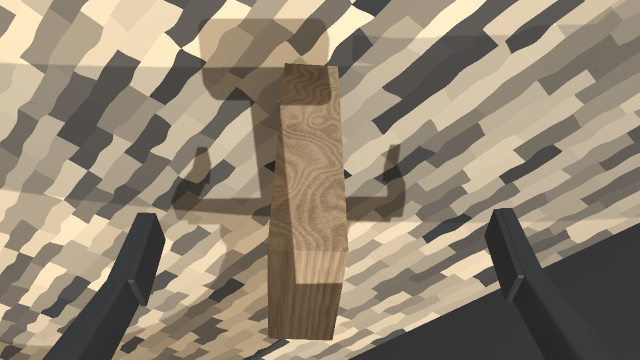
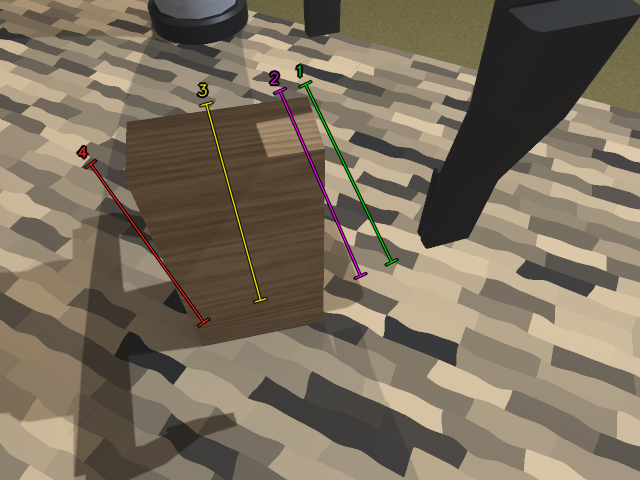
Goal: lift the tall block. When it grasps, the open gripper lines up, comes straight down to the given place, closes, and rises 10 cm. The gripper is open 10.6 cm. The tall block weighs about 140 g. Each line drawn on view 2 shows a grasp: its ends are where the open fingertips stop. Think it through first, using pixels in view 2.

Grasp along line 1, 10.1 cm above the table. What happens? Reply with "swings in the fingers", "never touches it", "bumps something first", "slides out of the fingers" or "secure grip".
Open fingertips: [305, 84] and [391, 262]
Way in: clear.
Between the pads: nothing. They close 0.4 cm to the side of it.
Answer: never touches it
